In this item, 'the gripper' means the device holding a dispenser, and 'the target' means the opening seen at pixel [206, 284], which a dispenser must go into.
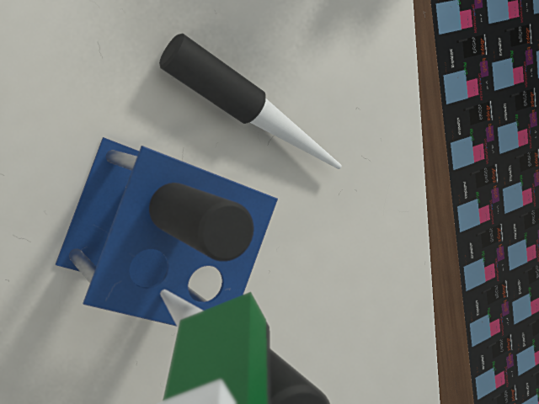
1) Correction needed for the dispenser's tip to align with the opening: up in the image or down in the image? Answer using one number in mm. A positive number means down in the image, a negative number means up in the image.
-0.3

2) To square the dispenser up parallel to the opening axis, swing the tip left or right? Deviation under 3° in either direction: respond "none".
Left

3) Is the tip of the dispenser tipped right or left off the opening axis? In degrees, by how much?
Right, 3.9°

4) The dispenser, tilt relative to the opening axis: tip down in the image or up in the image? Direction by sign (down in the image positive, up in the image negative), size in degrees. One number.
1.5
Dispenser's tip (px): [164, 293]
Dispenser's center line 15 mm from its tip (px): [177, 307]
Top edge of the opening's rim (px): [205, 266]
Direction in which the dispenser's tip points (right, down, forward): [-0.41, -0.12, 0.90]
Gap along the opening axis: 1.1 mm
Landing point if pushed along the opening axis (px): [163, 292]
